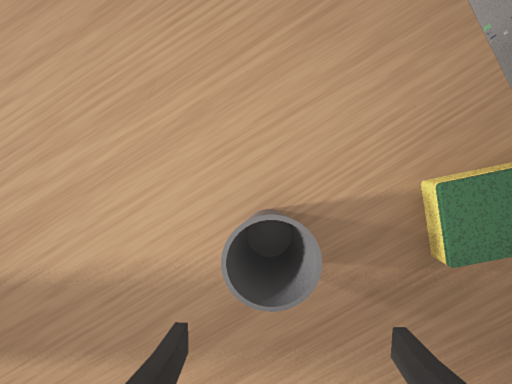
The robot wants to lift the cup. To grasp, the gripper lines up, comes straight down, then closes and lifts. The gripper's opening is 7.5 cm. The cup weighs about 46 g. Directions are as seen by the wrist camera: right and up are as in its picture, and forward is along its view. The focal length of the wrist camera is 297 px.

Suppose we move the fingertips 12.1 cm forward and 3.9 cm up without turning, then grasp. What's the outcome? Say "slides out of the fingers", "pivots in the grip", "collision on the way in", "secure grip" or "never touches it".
slides out of the fingers

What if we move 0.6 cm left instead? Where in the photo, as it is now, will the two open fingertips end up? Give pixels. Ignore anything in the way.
(173, 337) and (375, 342)

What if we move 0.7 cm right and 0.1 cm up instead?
(208, 334) and (411, 338)

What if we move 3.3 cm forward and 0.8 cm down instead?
(203, 321) and (360, 325)

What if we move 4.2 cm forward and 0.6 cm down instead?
(206, 309) and (353, 312)

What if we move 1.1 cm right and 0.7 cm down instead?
(217, 356) and (421, 361)

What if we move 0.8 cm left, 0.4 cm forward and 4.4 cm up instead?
(169, 220) and (365, 222)

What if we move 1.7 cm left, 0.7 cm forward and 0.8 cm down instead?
(148, 348) and (339, 353)
